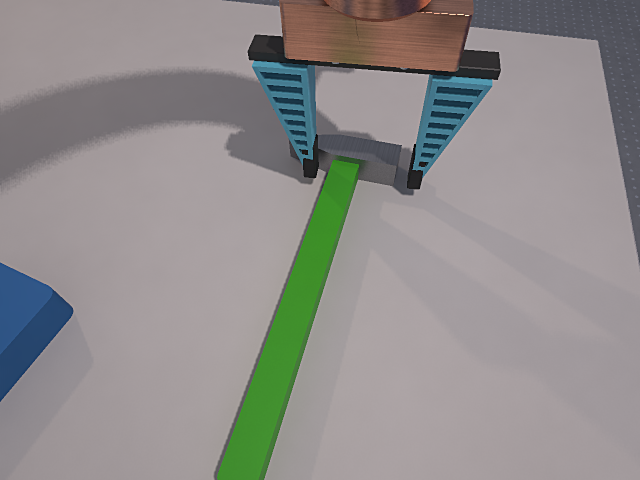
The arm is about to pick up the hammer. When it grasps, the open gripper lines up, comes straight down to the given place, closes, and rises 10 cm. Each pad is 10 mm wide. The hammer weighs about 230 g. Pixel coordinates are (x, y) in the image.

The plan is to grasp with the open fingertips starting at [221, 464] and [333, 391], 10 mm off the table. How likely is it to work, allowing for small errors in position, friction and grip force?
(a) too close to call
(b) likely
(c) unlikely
c
